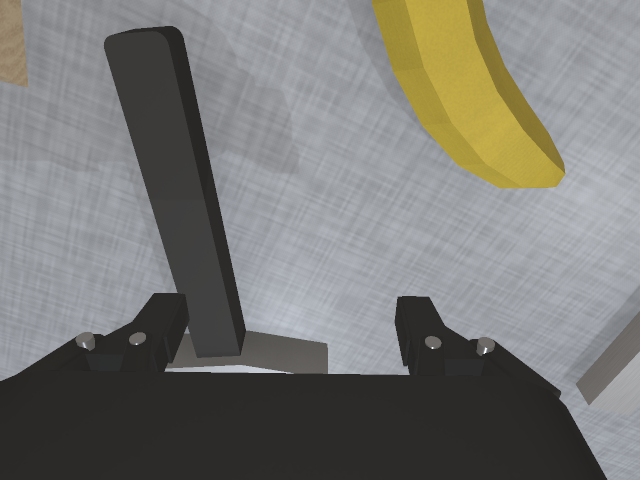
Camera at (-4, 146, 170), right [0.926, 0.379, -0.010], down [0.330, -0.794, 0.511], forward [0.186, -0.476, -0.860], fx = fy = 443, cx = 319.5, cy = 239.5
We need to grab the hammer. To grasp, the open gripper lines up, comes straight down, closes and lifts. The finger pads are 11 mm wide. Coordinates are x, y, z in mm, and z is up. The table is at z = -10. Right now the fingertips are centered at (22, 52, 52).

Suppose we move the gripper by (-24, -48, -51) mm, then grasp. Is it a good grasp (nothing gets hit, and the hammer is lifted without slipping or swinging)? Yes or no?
Yes

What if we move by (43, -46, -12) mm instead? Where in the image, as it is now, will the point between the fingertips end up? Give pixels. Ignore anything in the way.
(349, 397)

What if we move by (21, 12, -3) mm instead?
(360, 295)

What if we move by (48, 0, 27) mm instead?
(431, 410)

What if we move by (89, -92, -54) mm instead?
(385, 408)
